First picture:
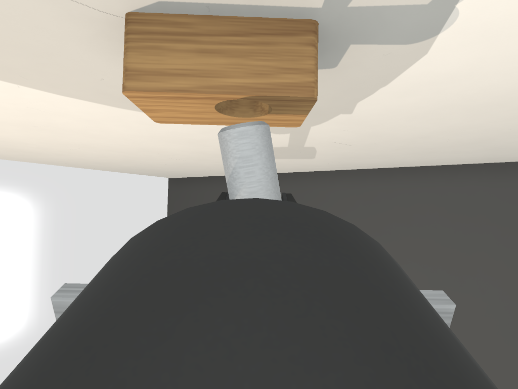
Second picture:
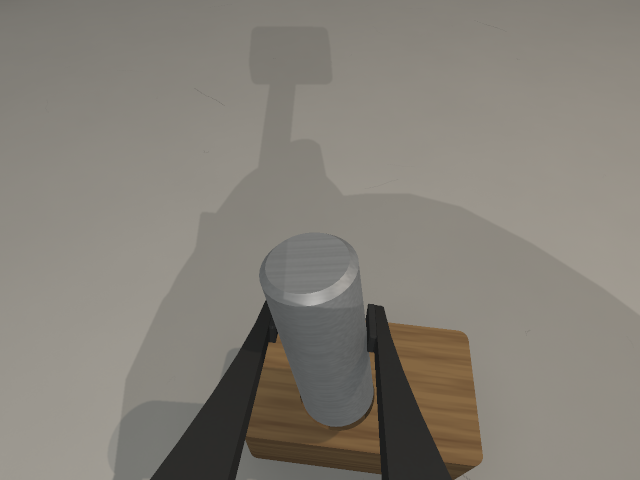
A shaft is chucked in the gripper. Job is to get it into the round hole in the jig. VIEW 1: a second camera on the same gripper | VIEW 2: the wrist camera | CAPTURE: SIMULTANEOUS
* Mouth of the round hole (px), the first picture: (243, 109)
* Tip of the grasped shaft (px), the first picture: (242, 125)
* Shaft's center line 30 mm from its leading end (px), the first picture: (253, 187)
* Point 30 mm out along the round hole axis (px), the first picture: (242, 169)
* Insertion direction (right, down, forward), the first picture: [0.02, -1.00, 0.04]
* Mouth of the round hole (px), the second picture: (337, 390)
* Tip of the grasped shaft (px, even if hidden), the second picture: (338, 393)
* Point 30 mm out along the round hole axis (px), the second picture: (343, 358)
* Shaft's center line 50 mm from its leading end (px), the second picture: (317, 304)
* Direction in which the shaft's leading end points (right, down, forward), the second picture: [0.14, 0.73, 0.66]
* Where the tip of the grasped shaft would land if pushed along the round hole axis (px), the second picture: (336, 401)
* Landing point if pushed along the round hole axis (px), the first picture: (243, 106)
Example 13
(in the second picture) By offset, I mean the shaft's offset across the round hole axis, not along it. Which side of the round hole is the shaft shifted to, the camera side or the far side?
The camera side, 4.1 mm.
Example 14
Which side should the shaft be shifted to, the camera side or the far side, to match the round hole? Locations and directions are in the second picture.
The far side, 4.1 mm.
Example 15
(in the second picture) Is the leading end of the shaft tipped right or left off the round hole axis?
Right
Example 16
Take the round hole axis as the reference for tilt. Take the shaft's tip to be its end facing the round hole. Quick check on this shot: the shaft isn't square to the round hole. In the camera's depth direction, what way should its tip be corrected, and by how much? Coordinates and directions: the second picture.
Away from the camera, 6.6°
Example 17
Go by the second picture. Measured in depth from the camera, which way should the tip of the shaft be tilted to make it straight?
Away from the camera
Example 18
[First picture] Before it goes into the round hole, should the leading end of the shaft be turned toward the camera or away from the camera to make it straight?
away
